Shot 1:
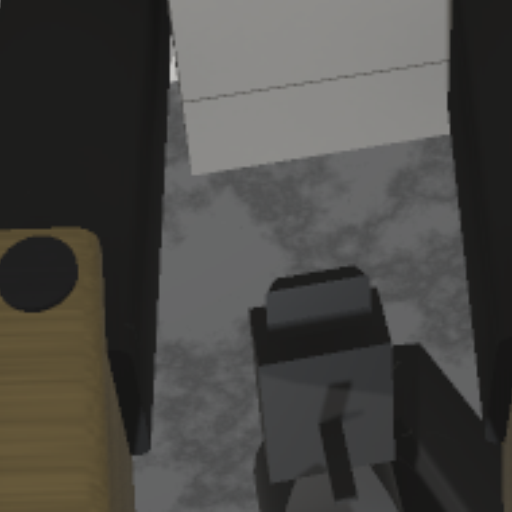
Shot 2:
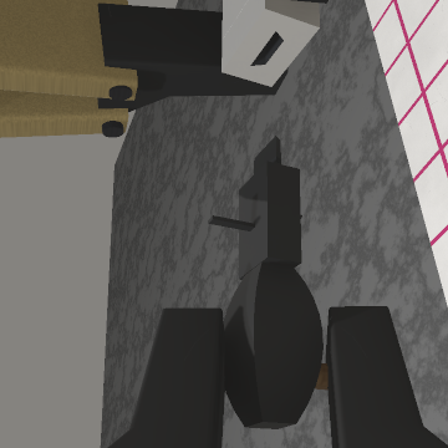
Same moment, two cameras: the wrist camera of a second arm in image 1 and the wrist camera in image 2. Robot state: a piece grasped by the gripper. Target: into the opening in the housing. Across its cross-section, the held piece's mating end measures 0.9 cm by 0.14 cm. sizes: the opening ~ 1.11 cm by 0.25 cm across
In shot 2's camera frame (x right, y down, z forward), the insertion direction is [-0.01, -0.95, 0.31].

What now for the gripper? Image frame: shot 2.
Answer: It's lined up and straight, so guide it straight in.

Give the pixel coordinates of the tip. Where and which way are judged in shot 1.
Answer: (315, 277)

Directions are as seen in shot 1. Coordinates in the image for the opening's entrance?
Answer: (310, 103)

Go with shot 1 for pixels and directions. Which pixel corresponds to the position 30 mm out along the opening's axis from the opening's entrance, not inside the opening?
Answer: (326, 350)

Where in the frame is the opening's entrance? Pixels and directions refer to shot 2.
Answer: (268, 51)

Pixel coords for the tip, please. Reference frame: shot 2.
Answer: (268, 147)

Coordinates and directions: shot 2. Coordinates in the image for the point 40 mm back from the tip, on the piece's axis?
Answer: (269, 369)

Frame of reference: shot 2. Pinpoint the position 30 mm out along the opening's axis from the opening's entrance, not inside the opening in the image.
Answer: (269, 197)

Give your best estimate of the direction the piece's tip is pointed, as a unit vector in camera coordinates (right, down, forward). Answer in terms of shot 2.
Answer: [-0.01, -0.95, 0.31]

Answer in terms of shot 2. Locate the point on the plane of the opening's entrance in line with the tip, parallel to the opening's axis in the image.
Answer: (267, 52)

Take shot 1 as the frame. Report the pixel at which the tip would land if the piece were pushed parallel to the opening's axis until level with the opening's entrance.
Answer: (304, 104)
